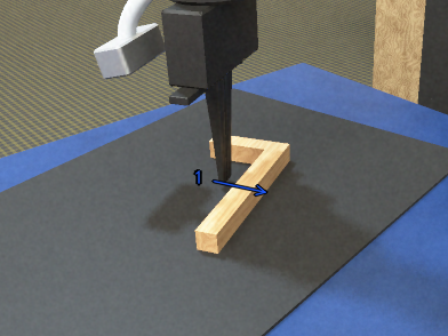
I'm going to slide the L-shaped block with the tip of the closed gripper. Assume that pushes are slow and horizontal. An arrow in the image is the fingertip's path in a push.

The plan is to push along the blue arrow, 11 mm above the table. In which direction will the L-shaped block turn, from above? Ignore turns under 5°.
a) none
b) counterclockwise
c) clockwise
b
